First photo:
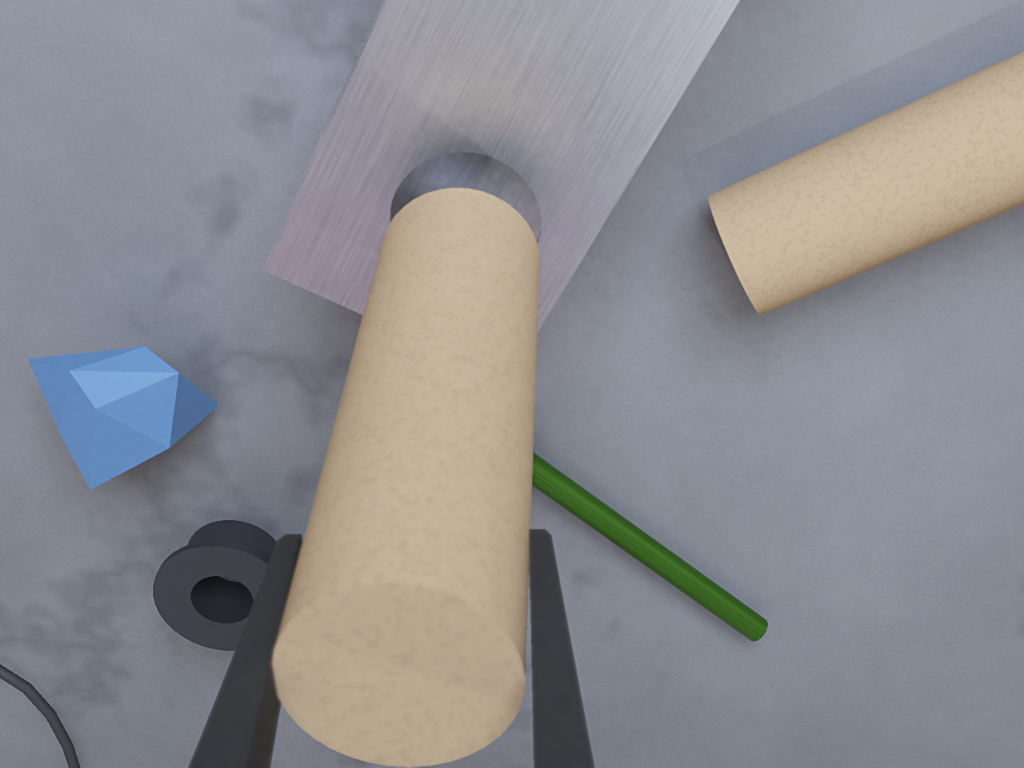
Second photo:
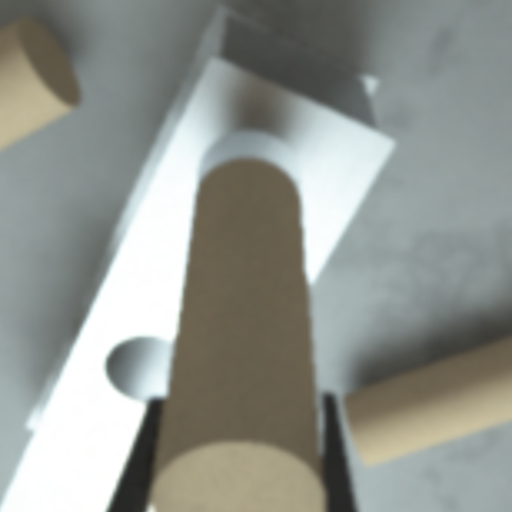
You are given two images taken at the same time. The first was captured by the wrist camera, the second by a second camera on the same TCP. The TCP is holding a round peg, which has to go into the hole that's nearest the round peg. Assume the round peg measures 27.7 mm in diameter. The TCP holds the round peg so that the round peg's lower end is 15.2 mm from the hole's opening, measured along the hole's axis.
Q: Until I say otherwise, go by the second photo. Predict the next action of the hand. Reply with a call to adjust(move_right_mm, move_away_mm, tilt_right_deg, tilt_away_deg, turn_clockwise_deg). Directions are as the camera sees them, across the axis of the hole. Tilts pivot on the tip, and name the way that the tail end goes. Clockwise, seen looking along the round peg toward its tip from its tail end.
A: adjust(0.1, 0.0, 0, 0, 0)
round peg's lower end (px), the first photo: [460, 261]
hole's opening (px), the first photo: [465, 223]
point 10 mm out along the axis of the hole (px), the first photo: [461, 247]
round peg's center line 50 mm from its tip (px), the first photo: [436, 423]
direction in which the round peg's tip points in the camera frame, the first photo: [0.03, -0.54, 0.84]
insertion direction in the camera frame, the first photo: [0.03, -0.54, 0.84]
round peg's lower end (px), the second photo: [248, 206]
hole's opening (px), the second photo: [249, 179]
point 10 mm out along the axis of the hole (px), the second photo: [248, 197]
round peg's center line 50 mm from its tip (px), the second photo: [244, 323]
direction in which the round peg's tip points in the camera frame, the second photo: [-0.04, -0.56, 0.83]
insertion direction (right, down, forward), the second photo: [-0.04, -0.56, 0.83]
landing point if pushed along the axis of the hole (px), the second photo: [248, 179]
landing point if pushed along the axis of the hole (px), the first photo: [465, 223]
